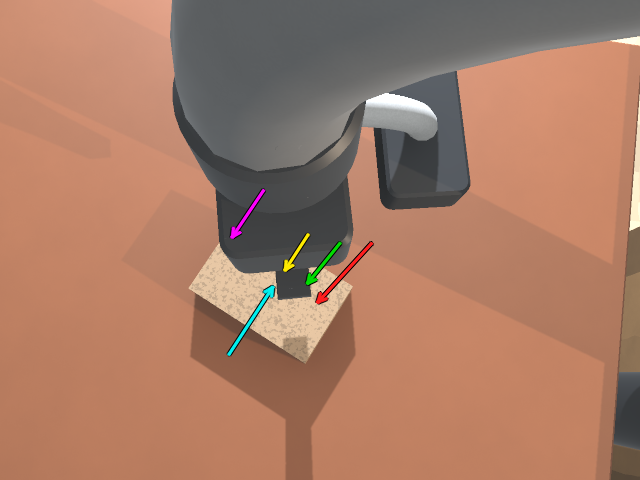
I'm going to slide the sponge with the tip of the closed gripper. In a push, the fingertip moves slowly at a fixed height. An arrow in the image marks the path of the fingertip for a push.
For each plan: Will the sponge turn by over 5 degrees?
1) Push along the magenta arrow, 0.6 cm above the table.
Yes
